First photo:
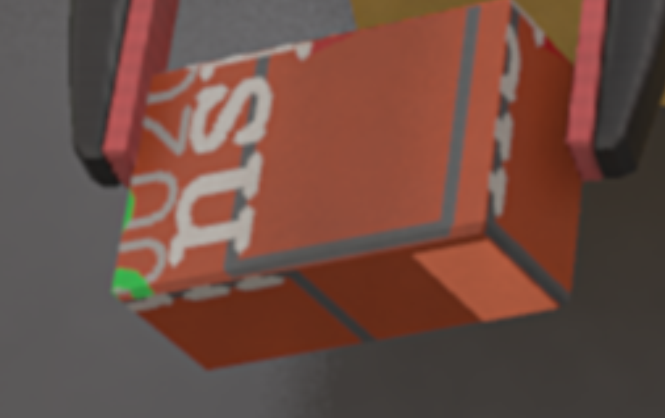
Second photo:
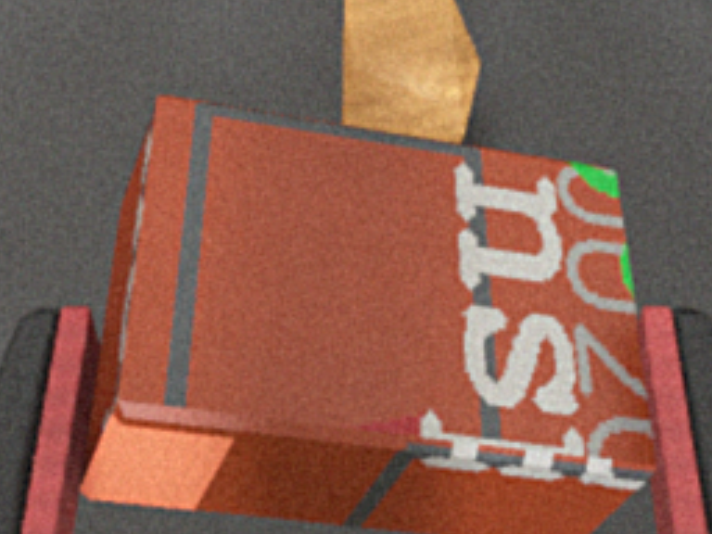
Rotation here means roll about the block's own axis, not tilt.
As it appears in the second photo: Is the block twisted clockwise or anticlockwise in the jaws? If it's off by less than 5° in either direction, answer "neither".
clockwise

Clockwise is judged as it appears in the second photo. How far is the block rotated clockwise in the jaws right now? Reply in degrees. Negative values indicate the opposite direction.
16.9

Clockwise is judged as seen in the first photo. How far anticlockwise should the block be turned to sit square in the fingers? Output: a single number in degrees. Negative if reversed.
-16.9
